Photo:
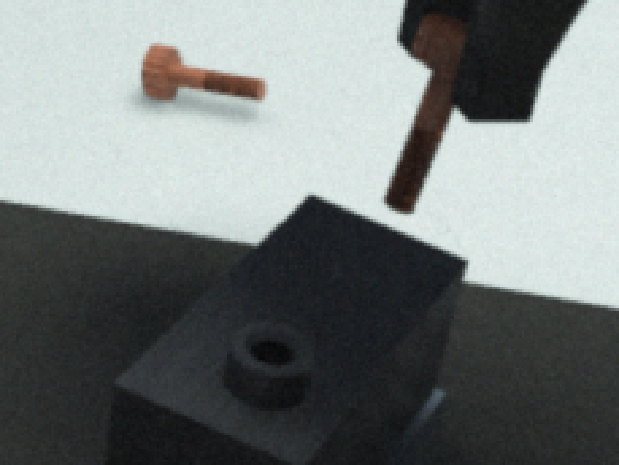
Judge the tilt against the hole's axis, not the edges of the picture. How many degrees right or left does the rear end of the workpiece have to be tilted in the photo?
8° left.

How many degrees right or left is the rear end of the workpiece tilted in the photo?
8° right.

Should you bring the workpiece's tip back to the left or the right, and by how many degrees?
The right, 8°

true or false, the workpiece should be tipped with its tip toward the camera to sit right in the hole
false

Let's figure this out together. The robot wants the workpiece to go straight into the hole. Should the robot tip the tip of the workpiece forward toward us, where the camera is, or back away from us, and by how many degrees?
Back away from us, 8 degrees.

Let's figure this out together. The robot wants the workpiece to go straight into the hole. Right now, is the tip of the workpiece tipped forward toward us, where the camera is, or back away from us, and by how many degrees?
Forward toward us, 8 degrees.

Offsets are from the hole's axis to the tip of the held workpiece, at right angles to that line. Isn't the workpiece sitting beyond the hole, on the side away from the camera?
Yes

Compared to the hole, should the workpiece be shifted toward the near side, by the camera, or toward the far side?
Toward the near side, 41.1 mm.

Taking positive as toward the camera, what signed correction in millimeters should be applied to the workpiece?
+41.1 mm

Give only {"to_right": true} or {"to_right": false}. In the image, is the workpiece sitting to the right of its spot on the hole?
{"to_right": true}

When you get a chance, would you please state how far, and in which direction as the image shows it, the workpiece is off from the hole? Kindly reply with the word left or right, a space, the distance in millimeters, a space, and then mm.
right 15.3 mm

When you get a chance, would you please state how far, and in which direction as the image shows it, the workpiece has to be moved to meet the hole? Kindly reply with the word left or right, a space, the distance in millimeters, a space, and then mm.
left 15.3 mm
